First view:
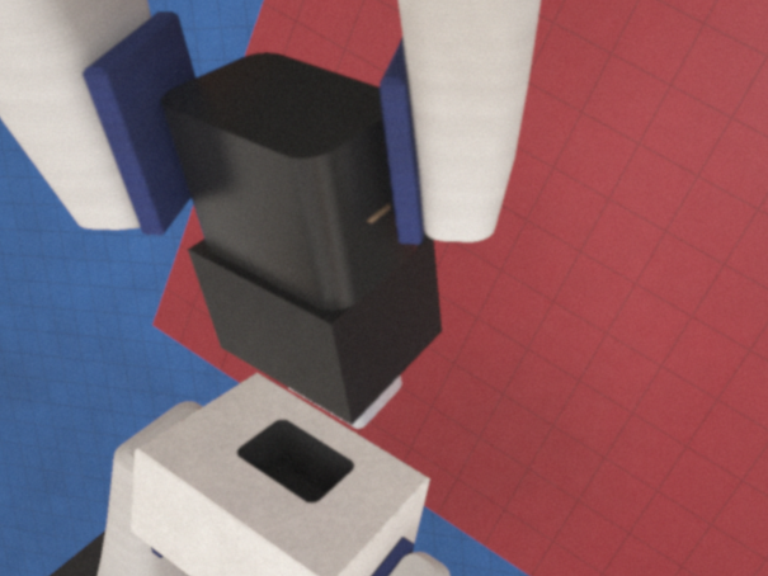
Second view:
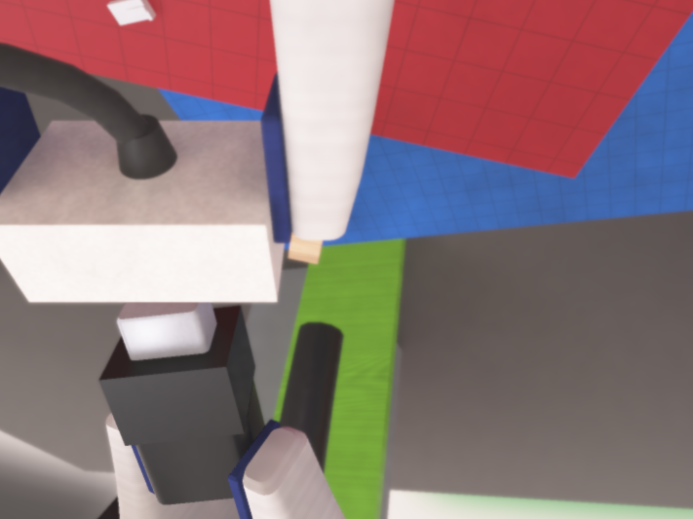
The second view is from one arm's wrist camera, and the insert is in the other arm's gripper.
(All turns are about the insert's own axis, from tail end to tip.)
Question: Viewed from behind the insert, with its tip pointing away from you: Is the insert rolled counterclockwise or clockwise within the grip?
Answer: clockwise
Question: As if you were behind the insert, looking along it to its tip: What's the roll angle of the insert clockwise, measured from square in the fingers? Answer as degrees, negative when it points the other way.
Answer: 29
